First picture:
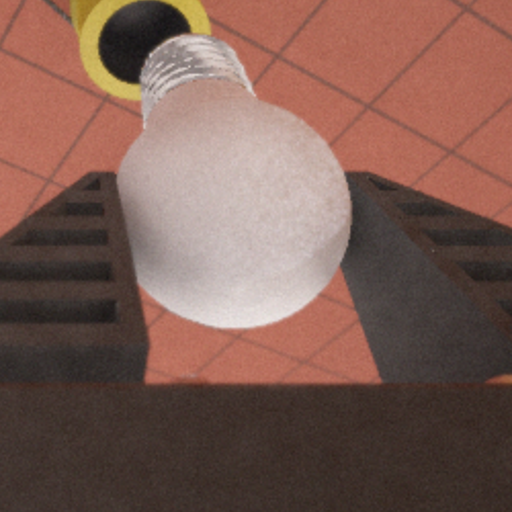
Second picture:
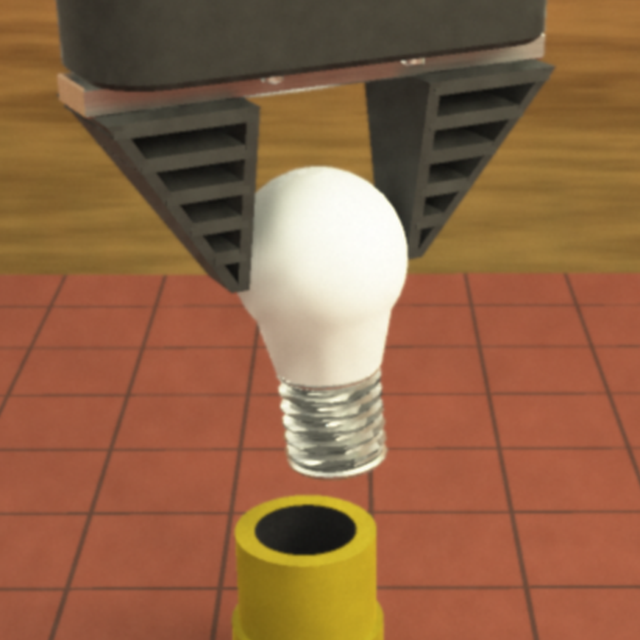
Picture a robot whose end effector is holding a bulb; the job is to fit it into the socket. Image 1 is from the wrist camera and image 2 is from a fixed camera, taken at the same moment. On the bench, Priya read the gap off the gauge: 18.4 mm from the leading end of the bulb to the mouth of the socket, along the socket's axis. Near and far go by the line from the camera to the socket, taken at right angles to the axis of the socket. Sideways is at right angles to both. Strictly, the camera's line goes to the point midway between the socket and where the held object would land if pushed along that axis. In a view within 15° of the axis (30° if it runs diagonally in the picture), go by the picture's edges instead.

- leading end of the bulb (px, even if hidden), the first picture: (189, 77)
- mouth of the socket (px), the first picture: (144, 44)
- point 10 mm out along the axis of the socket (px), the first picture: (149, 61)
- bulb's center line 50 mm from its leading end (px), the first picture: (222, 199)
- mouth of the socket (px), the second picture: (305, 529)
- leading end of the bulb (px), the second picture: (336, 458)
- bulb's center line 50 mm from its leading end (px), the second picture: (319, 270)
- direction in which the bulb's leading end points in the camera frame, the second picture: [0.08, 0.87, 0.49]
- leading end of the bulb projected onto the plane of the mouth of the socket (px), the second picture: (337, 521)
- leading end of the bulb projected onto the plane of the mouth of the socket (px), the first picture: (177, 45)
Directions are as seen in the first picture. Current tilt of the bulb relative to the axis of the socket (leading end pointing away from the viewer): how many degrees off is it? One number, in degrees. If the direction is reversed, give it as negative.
3
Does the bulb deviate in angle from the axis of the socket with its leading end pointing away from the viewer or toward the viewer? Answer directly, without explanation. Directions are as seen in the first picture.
away
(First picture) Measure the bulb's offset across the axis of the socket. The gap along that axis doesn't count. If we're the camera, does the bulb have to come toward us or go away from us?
toward us
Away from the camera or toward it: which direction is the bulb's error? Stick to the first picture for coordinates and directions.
Away from the camera.
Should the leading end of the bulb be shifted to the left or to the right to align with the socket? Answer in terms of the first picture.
left
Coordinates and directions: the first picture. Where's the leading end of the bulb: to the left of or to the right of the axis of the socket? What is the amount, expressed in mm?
right, 8.4 mm
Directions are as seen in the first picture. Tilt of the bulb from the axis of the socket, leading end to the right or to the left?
right
